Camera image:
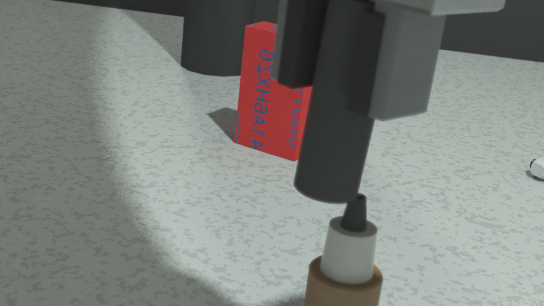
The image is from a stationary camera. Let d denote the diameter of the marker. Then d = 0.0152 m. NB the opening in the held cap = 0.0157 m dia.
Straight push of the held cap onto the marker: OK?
Not yet. Swing the held cap's back end 3 deg to the left, pivoting on its lower end. Shift the held cap 9 mm to the right and 5 mm further from the camera. Then slide it straight on.
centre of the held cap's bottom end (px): [325, 189]
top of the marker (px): [358, 196]
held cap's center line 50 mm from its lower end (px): [363, 8]
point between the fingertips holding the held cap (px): [345, 95]
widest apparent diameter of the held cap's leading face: 65 px
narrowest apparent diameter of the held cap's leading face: 26 px
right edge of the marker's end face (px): [366, 197]
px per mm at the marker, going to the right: 3.7
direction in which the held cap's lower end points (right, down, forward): [-0.16, 0.91, 0.38]
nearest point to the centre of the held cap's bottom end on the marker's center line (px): [359, 188]
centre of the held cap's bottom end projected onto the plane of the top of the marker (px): [324, 197]
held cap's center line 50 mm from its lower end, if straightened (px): [351, 6]
